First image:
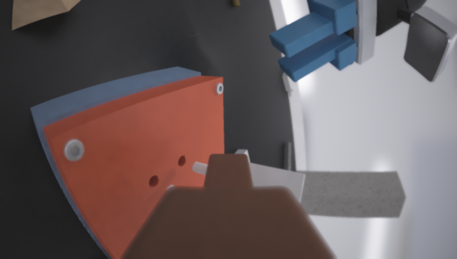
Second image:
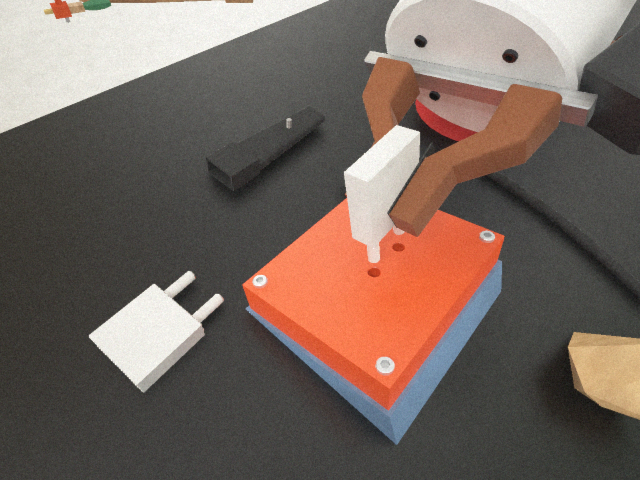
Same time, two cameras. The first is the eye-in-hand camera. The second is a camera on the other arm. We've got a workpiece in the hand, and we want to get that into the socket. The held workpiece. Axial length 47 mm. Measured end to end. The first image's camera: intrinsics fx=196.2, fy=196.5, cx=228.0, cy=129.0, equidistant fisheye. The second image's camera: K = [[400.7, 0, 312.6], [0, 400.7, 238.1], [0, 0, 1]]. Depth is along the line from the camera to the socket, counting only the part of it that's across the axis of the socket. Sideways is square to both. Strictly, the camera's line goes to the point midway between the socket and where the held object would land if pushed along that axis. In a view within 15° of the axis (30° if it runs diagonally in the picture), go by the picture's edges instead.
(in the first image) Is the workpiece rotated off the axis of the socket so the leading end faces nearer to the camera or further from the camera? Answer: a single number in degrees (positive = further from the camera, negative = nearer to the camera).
-3.2
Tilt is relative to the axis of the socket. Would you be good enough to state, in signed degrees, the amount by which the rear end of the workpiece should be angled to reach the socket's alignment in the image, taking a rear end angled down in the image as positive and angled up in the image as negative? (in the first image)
+3.8°
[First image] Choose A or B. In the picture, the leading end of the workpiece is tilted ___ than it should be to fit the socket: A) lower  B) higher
A
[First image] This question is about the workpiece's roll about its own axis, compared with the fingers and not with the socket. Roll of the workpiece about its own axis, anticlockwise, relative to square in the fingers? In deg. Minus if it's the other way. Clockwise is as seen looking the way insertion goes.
+1.4
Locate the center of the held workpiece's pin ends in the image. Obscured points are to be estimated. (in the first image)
(182, 177)
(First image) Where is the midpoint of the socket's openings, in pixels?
(169, 170)
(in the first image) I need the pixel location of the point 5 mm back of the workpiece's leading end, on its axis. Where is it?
(192, 180)
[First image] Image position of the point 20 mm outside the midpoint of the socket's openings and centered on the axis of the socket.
(206, 186)
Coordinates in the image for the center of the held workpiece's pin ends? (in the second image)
(386, 245)
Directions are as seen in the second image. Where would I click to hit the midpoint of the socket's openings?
(386, 259)
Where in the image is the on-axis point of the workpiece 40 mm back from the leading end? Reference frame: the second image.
(383, 167)
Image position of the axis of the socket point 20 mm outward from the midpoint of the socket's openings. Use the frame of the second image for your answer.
(387, 223)
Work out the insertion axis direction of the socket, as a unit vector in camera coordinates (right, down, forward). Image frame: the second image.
[0.11, 0.72, 0.68]
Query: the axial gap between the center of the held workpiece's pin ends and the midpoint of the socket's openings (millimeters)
8 mm
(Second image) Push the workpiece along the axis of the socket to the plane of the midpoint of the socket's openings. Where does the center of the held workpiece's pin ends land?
(386, 258)
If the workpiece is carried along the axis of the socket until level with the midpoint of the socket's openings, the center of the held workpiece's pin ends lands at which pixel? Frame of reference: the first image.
(168, 171)
